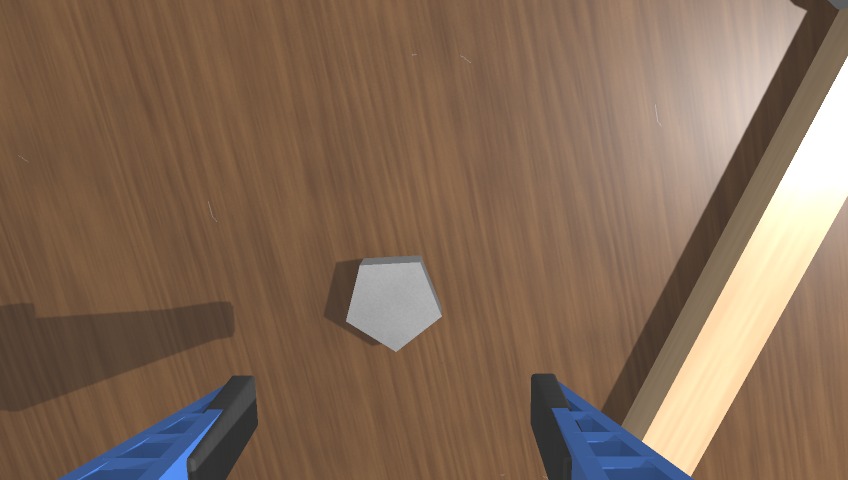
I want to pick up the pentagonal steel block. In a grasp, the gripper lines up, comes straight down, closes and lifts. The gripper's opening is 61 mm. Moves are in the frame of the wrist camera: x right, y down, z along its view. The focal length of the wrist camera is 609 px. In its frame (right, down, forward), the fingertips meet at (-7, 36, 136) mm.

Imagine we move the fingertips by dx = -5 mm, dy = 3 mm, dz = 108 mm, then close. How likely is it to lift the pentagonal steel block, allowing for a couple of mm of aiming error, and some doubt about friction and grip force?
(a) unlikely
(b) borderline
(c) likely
a
